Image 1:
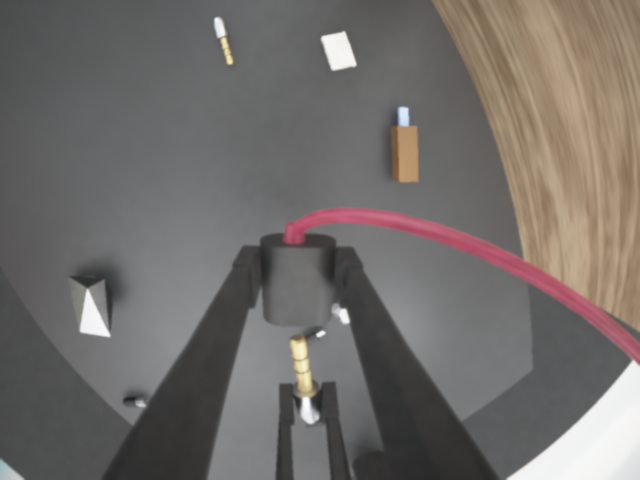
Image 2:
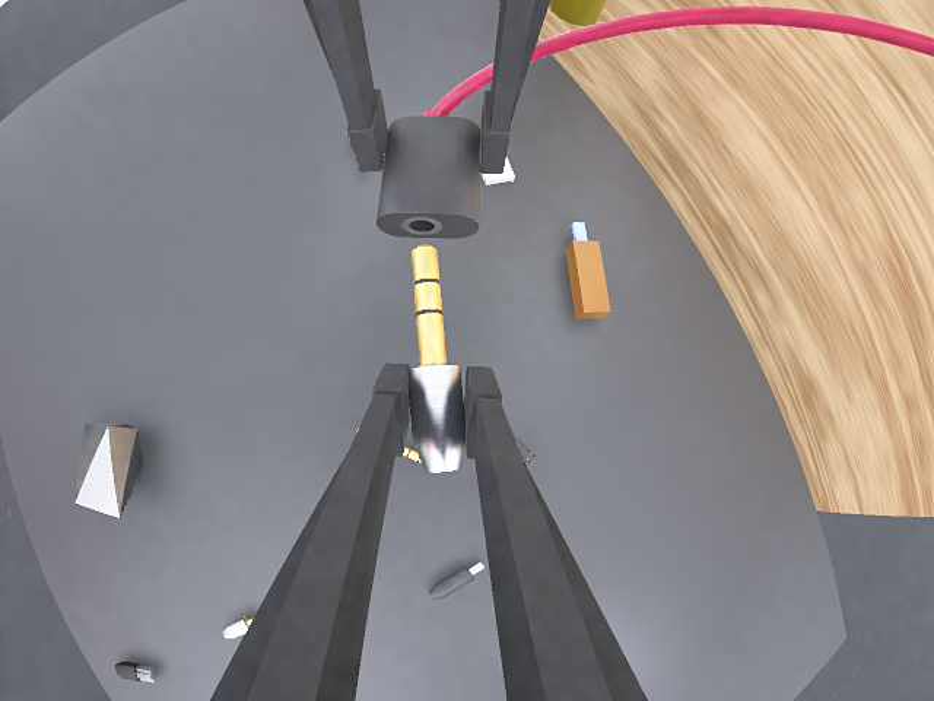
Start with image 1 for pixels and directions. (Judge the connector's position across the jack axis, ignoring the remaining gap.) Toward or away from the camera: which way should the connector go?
Away from the camera
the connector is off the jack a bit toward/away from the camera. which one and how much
toward, 4.0 mm
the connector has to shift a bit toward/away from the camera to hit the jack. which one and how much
away, 4.0 mm
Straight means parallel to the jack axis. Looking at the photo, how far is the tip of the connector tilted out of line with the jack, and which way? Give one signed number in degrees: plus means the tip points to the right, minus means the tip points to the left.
-7°
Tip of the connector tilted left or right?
Left
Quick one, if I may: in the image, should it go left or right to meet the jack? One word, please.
left
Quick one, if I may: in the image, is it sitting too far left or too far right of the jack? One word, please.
right
